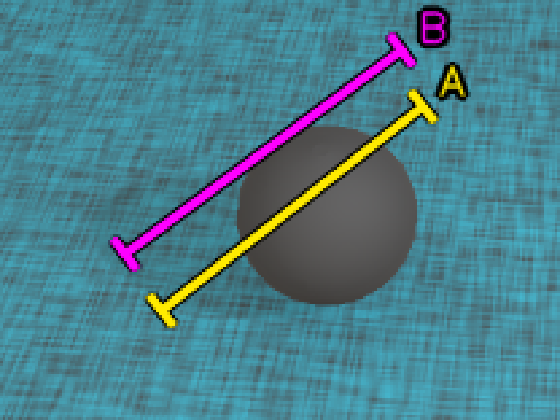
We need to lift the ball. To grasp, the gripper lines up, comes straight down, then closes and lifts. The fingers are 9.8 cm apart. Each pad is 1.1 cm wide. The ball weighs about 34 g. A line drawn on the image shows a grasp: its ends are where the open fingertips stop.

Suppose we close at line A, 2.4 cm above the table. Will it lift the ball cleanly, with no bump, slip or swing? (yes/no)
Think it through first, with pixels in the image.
Open fingertips: (161, 310) and (422, 106)
Way in: clear.
The fingers overlap it by 2.3 cm from their tips.
Width at the pads: 4.5 cm
Once gripped, the pads press on it about 15° from head-on.
Weight: about 34 g
Center of mass: (327, 214), 0.8 cm horizontally from the middle of where it's gripped
The pads can hold that.
Answer: yes
